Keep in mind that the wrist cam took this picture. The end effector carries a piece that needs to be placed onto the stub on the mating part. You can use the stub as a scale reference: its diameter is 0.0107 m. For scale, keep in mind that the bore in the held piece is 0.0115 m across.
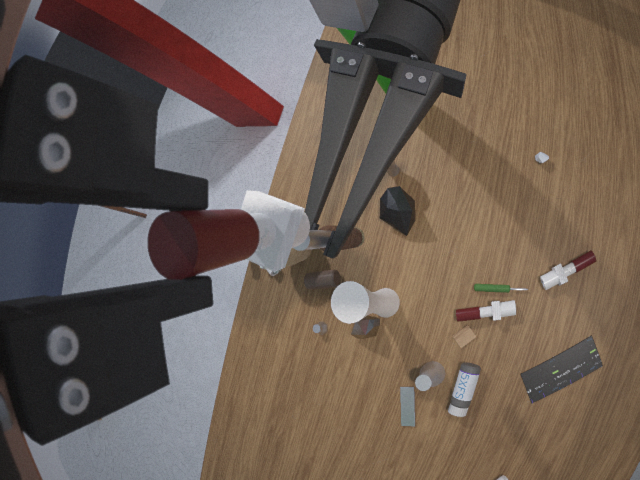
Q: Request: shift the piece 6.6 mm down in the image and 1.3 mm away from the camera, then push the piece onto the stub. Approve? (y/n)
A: No. Swing the piece's back end 5° up in the image and 2° away from the camera, pivoting on its leading end. Then make that move, and guide it straight on.
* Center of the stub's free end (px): [299, 240]
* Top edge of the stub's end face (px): [299, 229]
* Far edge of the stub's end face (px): [290, 240]
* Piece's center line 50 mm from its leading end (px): [233, 235]
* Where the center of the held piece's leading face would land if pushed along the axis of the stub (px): [302, 226]
